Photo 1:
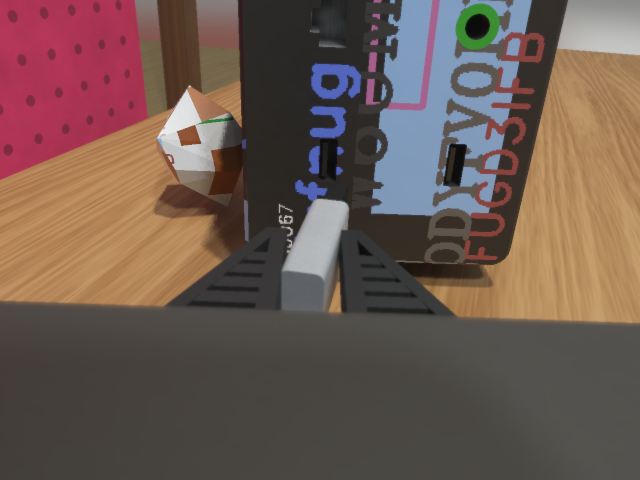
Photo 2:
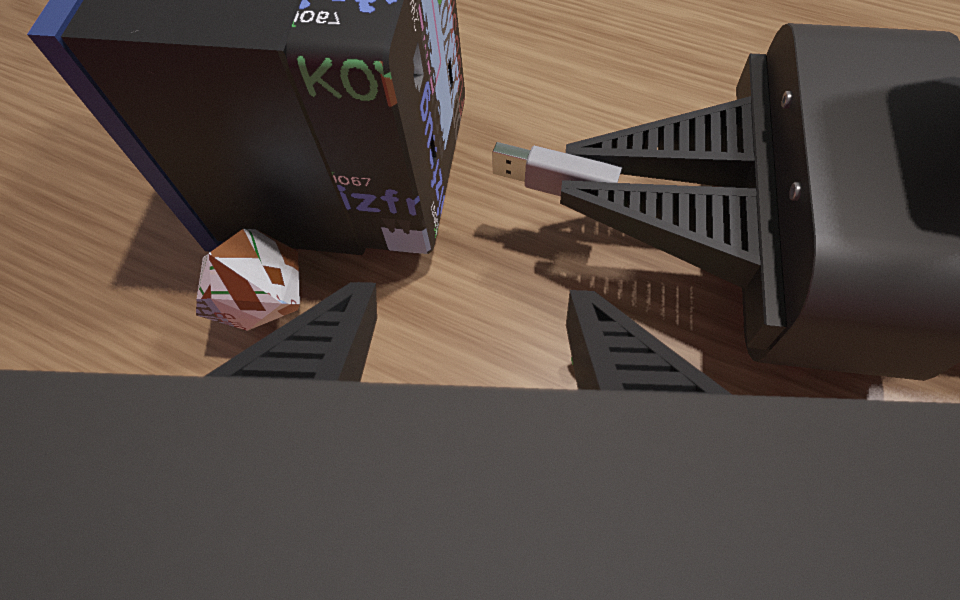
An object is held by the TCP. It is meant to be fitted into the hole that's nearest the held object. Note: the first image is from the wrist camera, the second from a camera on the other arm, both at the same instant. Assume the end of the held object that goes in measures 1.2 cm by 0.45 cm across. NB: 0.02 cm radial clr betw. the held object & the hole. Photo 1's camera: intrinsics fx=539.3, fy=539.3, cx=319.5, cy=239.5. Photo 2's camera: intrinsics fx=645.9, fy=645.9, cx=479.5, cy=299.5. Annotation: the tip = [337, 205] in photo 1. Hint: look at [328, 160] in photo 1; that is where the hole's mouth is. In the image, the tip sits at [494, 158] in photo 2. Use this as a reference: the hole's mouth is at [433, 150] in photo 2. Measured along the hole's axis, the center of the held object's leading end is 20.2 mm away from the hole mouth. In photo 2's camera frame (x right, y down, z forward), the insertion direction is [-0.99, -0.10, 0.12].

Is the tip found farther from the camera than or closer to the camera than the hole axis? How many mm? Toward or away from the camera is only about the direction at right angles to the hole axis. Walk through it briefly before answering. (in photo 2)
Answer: Photo 2: tip at [494, 158], hole at [433, 150]
Photo 1: tip at [337, 205], hole at [328, 160]
Let g be the gap along the axis, d the offset away from photo 2's camera, and s the offset downward in photo 2
s ≈ 0.8 mm
In photo 2 it looks 20.8 mm out along the axis: 0.98 g + 0.2 d = 20.8
In photo 1 it looks 10.9 mm out along the axis: 0.33 g + 0.76 d + 0.55 s = 10.9
Solving: g = 20.2 mm, d = 5.0 mm
Final answer: farther, 5.0 mm

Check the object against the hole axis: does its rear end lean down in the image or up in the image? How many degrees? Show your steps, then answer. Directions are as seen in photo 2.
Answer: Tip at [494, 158]
30 mm back along its center line: [580, 179]
If it were straight, that would be at [583, 165]
The difference has a component of 14.8 px down in the image
At about 3.07 px/mm, that's 14.8 / 3.07 = 4.8 mm
Its rear end leans asin(4.8 / 30) = 9° that way, so its tip points up in the image
Final answer: down, 9°

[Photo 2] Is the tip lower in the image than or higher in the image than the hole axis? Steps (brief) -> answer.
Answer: Tip at [494, 158], hole at [433, 150]
Gap along the axis ≈ 20.2 mm
Pushed straight in, it lands at [436, 153]
Its miss has a component of 2.4 px down in the image
Scale that way ≈ 3.02 px/mm
Offset = 2.4 / 3.02 = 0.8 mm
Final answer: lower

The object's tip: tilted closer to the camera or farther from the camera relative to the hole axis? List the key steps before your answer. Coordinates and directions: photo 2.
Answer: If it were straight, the object would be seen about 84° from end-on
It's seen about 79° from end-on
Its rear end leans 84 - 79 = 5° closer to the camera, so its tip points farther from the camera
Final answer: farther
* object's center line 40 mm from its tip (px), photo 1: [303, 298]
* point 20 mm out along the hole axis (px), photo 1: [328, 188]
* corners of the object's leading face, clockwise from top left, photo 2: [496, 141], [496, 164], [492, 174], [492, 151]
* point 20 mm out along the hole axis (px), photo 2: [492, 155]
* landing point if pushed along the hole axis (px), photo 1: [336, 175]
